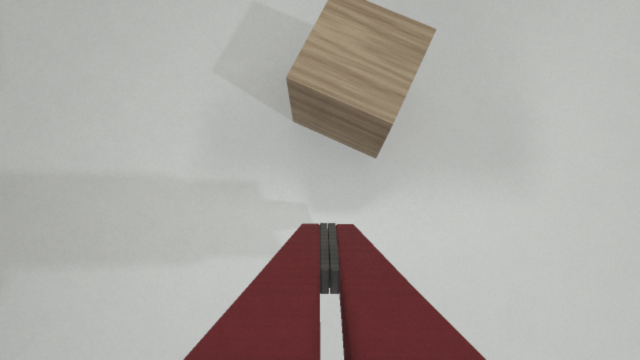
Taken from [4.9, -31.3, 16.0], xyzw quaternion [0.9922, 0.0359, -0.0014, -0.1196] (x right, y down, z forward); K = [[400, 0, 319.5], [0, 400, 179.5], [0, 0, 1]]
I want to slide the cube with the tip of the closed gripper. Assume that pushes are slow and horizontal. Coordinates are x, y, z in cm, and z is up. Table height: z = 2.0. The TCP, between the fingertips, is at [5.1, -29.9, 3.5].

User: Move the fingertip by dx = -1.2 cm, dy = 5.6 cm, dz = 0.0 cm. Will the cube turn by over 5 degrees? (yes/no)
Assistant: yes
